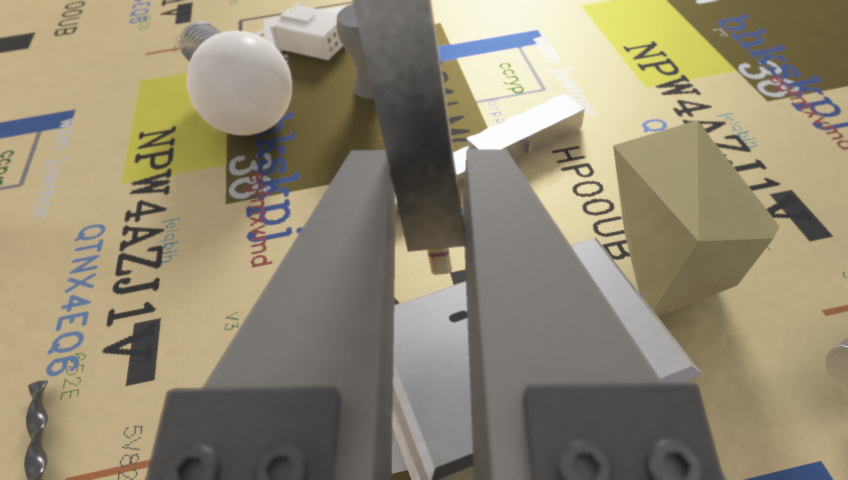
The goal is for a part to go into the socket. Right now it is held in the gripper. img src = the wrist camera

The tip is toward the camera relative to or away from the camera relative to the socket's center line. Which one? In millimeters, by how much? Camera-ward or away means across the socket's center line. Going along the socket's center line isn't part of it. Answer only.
1.1 mm toward
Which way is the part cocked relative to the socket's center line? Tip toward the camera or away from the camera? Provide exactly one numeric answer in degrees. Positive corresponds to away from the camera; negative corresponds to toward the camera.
-11
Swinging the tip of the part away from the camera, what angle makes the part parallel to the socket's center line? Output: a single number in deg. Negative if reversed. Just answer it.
11
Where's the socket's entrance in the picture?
(458, 316)
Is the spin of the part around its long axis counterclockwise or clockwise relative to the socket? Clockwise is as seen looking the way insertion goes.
clockwise
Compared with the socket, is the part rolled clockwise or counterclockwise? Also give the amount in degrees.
22° clockwise
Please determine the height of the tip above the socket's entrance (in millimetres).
15.0
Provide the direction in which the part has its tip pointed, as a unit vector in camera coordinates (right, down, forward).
[0.15, 0.79, 0.59]
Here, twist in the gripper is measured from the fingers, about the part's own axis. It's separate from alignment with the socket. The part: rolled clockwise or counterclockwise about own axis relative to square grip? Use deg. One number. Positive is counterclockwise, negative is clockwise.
-3
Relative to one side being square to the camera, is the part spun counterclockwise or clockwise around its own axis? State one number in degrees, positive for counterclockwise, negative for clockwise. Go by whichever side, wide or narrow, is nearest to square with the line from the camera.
-8
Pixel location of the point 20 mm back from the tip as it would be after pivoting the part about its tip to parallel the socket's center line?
(435, 182)
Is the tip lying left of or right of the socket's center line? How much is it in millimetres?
2.5 mm left
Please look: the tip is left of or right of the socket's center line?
left
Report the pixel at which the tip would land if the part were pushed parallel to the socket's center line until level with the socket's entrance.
(445, 322)
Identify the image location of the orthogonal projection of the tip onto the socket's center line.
(456, 265)
